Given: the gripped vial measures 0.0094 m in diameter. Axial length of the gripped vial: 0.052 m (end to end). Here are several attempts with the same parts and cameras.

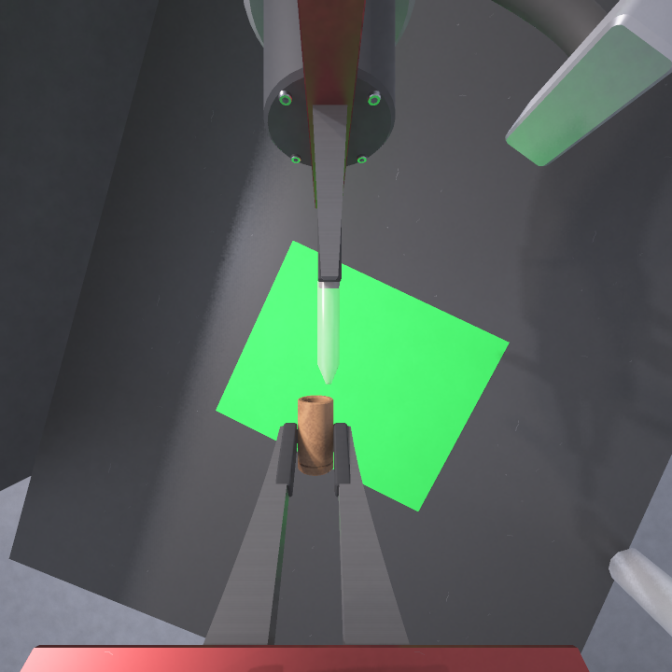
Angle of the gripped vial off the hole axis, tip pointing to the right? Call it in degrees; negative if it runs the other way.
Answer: 0

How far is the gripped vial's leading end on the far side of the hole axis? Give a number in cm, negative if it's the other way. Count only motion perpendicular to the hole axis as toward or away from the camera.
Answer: +0.4

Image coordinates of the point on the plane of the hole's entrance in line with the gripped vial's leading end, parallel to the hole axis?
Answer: (328, 397)

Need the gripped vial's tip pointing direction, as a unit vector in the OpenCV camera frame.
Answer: [0.00, 1.00, 0.00]

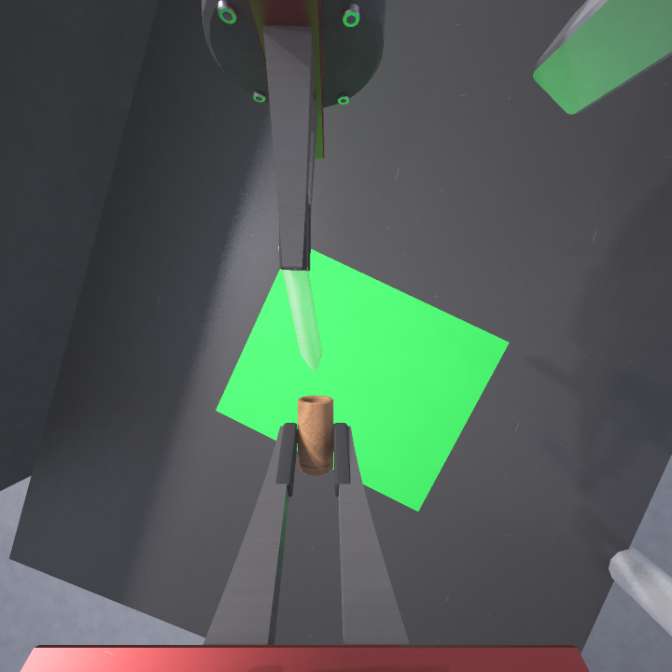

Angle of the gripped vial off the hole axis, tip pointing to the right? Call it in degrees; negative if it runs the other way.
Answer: +10

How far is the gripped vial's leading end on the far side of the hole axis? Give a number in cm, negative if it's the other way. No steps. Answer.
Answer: +0.5

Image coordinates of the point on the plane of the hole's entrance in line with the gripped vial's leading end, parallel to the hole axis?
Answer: (315, 396)

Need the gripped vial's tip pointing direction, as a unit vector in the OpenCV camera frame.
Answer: [0.16, 0.92, 0.35]

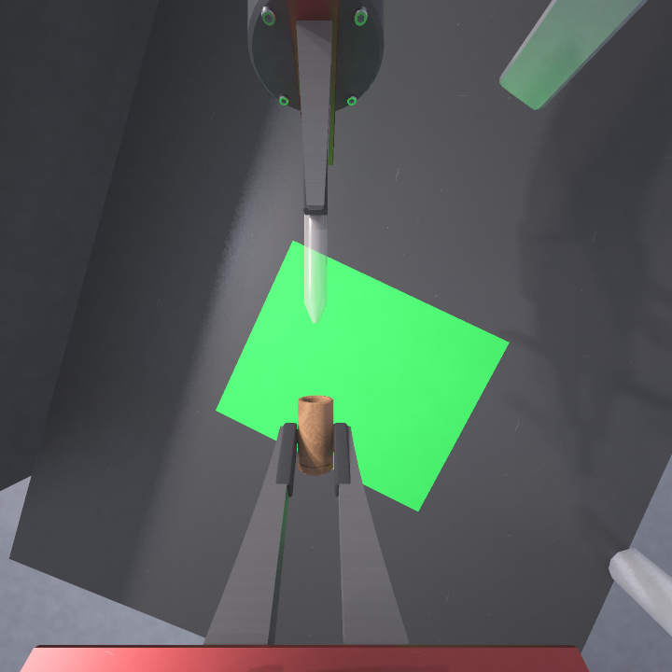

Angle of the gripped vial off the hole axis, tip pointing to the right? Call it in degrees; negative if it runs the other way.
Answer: 0

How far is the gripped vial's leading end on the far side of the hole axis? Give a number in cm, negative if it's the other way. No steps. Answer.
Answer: 0.0

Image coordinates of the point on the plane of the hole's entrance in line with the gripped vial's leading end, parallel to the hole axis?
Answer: (315, 399)

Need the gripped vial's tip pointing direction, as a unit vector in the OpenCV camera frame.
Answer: [0.00, 1.00, 0.00]

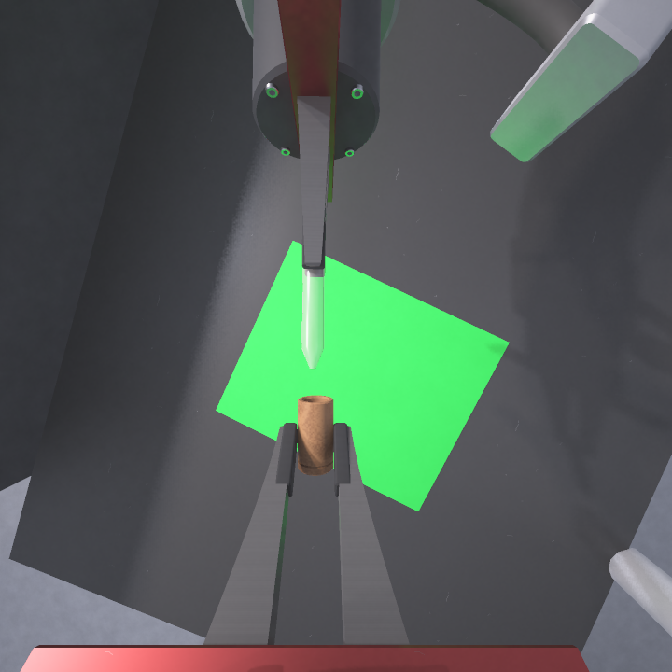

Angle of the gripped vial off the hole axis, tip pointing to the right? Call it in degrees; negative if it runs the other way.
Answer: 0

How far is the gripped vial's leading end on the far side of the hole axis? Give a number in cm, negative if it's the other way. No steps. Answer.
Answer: -0.1

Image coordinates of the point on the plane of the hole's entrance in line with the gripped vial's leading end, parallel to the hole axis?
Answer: (312, 399)

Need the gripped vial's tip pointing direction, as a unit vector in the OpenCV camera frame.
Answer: [0.00, 0.98, -0.20]

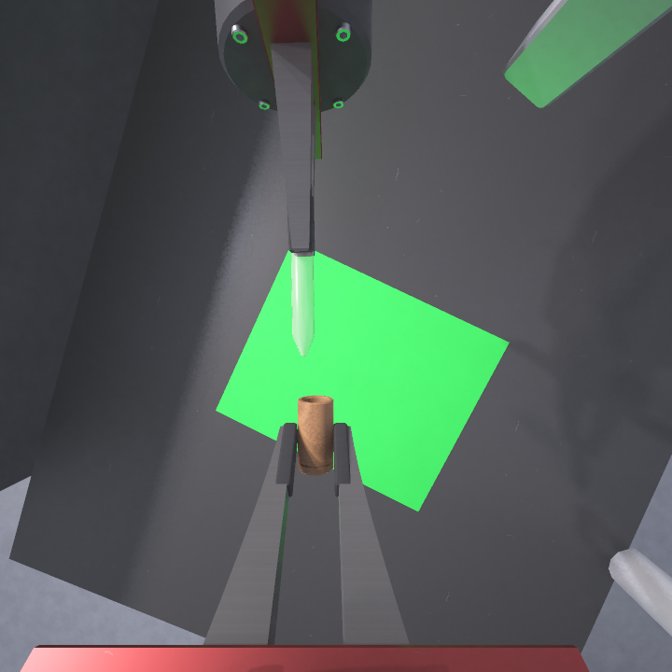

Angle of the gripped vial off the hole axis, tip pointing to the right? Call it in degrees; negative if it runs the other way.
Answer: +1

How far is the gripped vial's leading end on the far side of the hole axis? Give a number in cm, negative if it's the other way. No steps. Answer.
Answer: +0.1

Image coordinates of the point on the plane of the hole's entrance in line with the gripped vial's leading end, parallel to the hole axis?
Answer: (303, 398)

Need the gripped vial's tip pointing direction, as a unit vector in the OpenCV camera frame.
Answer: [0.02, 1.00, -0.01]

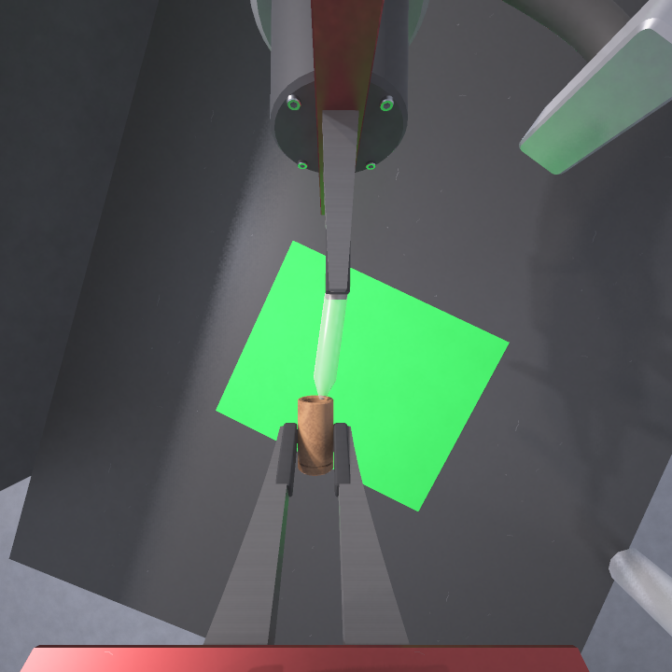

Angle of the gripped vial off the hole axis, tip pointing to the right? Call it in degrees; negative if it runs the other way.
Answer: -8

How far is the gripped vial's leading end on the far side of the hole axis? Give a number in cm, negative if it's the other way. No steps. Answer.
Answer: -0.1

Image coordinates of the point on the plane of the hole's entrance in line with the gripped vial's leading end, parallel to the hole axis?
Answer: (322, 399)

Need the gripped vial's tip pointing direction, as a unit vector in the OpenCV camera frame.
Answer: [-0.14, 0.99, 0.00]

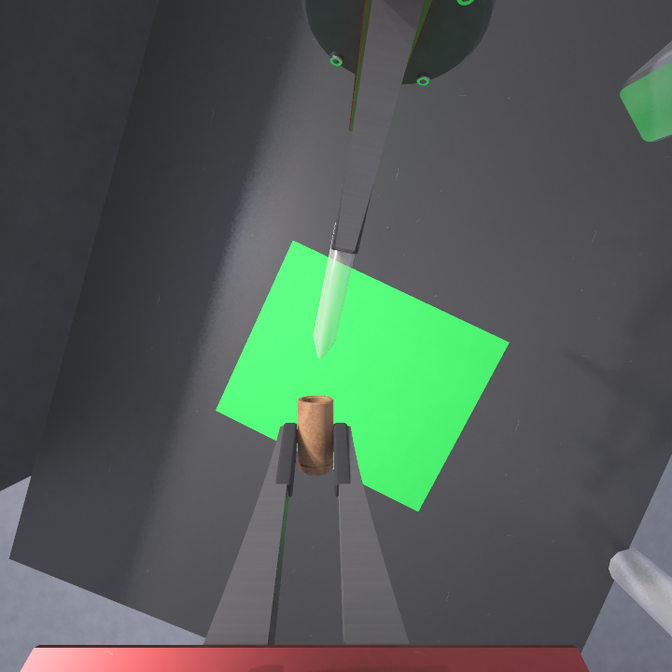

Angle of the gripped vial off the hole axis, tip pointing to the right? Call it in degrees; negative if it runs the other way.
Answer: -11

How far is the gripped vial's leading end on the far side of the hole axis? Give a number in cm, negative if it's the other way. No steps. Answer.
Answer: 0.0

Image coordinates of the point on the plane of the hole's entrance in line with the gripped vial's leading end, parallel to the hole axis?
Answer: (320, 398)

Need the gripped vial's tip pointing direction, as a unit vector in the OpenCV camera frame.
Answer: [-0.20, 0.94, 0.28]

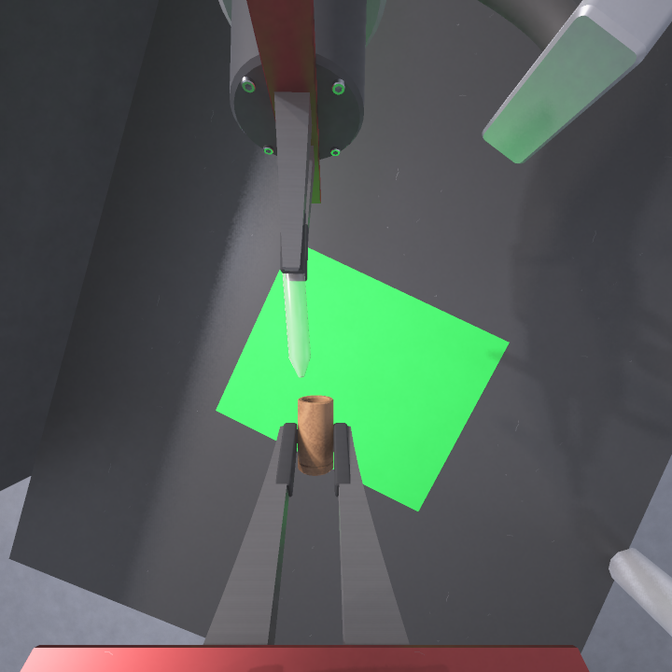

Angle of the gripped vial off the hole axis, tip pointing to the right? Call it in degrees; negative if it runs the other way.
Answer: +4

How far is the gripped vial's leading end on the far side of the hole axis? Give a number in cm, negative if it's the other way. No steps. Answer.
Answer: +0.3

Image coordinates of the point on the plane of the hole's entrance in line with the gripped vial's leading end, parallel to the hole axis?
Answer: (301, 397)

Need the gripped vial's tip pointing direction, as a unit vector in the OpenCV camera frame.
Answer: [0.07, 1.00, 0.02]
